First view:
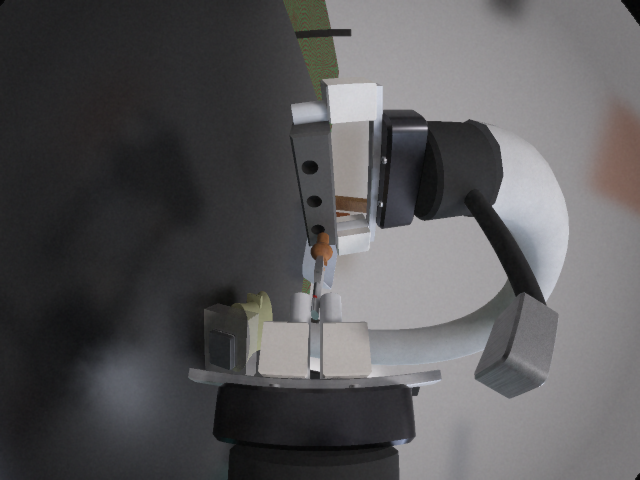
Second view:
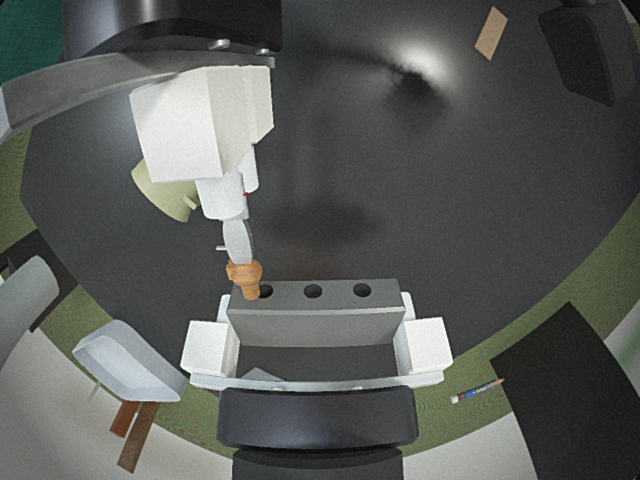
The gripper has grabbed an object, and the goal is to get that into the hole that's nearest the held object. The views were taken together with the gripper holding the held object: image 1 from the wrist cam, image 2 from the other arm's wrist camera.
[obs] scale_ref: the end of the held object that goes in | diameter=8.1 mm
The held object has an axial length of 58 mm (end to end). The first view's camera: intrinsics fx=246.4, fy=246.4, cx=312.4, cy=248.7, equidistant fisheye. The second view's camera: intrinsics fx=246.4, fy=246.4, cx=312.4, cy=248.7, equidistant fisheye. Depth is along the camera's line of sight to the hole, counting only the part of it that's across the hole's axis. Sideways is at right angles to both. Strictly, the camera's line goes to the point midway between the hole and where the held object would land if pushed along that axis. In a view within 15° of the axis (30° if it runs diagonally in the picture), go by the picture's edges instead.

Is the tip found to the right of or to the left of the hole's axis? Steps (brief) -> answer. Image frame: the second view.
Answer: Tip at (251, 294), hole at (264, 291)
Gap along the axis ≈ 1.5 mm
Pushed straight in, it lands at (252, 296)
Its miss has a component of 12.4 px to the left
Scale that way ≈ 2.05 px/mm
Offset = 12.4 / 2.05 = 6.0 mm
Answer: left

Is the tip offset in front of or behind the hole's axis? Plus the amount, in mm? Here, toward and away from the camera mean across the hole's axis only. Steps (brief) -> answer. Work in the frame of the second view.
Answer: The second view: tip at (251, 294), hole at (264, 291)
The first view: tip at (323, 236), hole at (317, 229)
Let g be the gap along the axis, d the offset away from the second view's camera, and s the offset to the right in the second view
s ≈ -6.1 mm
In the second view it looks 0.0 mm out along the axis: 0.66 g + 0.75 d + 0.03 s = 0.0
In the first view it looks 3.6 mm across the axis (right is positive): -0.9 d - 0.43 s = 3.6
Solving: g = 1.5 mm, d = -1.1 mm
Answer: 1.1 mm in front
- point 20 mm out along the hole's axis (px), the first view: (317, 252)
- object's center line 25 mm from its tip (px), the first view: (320, 266)
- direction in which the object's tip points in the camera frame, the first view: [0.11, -0.76, 0.65]
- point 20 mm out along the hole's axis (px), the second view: (256, 261)
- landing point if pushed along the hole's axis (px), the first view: (323, 235)

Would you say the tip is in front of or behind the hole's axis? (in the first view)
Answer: behind
